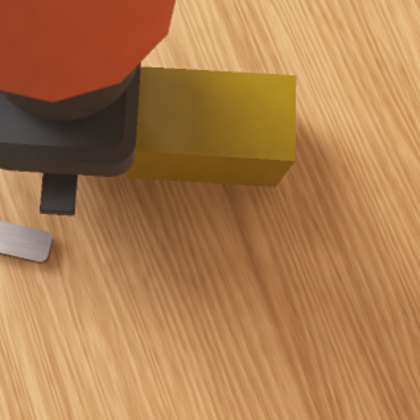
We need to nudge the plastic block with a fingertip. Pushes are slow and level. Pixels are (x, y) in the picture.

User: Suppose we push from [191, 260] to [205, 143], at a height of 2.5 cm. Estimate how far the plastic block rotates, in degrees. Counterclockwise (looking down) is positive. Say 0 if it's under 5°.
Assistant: 0
